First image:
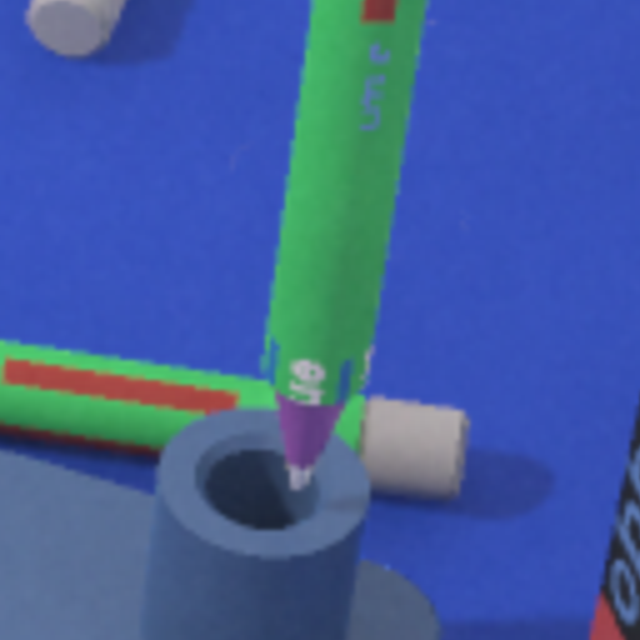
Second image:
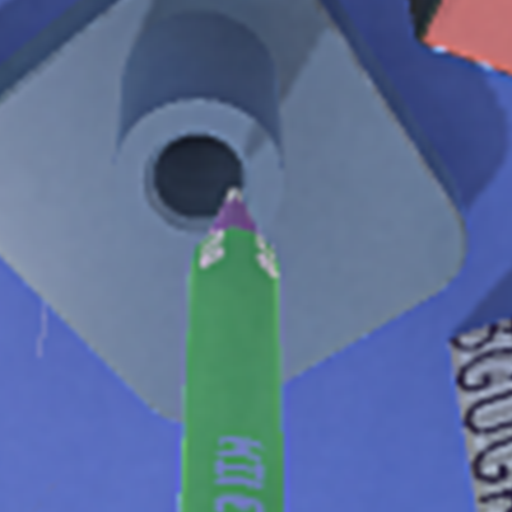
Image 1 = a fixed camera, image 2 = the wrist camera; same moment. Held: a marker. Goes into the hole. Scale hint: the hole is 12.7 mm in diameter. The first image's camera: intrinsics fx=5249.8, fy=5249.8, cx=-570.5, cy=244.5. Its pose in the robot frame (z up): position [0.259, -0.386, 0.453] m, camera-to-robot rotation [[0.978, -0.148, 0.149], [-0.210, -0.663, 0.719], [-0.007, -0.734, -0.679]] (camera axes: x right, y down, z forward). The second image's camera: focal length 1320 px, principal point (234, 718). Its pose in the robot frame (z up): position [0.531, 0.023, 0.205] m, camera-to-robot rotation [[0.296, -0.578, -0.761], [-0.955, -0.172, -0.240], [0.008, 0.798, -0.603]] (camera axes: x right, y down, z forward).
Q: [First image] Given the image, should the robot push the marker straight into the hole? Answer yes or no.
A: No. Move the marker 3.7 mm left and 3.3 mm away from the camera. Then guide it straight in.
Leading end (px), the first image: (297, 487)
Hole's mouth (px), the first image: (263, 481)
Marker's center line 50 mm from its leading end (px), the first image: (348, 143)
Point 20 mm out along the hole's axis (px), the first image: (282, 351)
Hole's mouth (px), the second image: (198, 183)
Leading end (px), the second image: (234, 191)
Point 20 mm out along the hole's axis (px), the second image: (197, 270)
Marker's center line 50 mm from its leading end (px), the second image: (232, 436)
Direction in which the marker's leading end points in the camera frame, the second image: [0.00, -0.79, 0.61]
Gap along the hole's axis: 3.1 mm
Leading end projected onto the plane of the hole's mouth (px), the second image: (234, 178)
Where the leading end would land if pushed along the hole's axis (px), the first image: (294, 506)
